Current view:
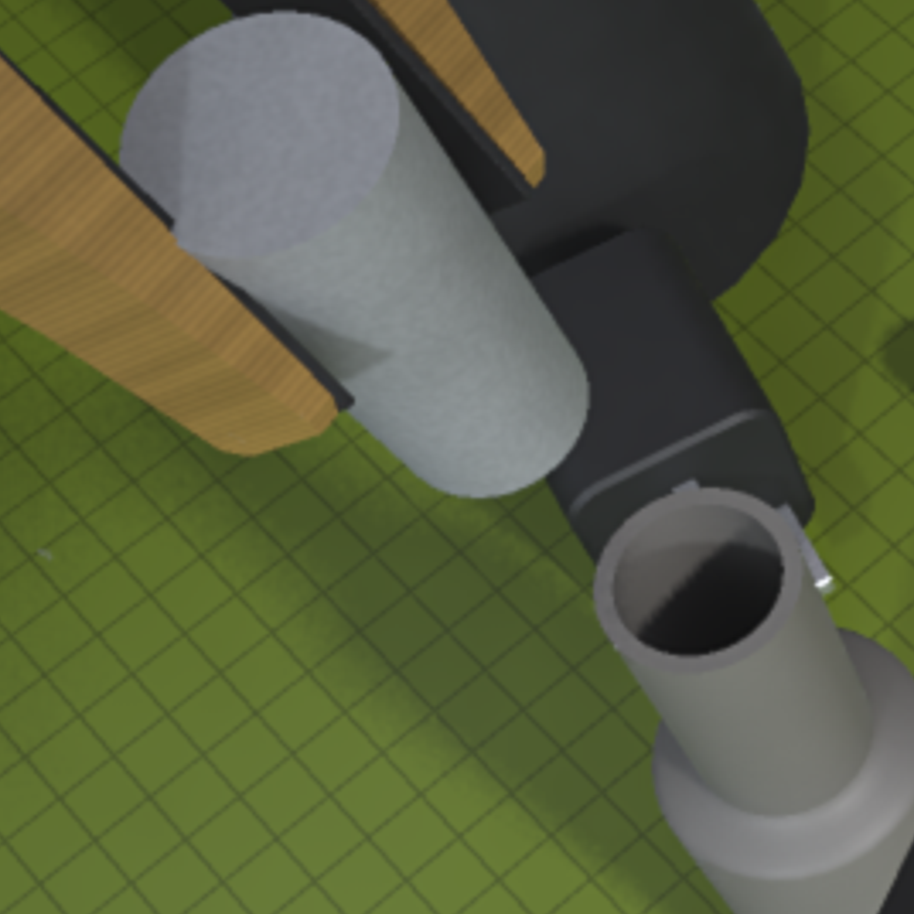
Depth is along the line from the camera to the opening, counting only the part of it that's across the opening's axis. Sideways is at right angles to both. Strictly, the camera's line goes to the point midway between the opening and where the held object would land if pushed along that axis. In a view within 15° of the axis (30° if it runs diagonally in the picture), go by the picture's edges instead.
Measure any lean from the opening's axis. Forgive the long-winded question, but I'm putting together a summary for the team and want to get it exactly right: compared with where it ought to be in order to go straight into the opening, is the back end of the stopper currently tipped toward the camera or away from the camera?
Toward
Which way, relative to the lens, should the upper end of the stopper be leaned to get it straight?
Away from the lens
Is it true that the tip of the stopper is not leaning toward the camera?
Yes
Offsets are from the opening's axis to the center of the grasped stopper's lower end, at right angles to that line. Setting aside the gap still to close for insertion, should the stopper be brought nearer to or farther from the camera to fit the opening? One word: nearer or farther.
farther
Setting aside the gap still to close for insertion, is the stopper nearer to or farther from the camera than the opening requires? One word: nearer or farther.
nearer
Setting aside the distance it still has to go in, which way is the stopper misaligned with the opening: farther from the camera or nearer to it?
Nearer
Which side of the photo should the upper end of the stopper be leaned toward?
The right.
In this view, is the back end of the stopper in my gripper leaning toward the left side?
Yes
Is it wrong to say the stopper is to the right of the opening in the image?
Yes
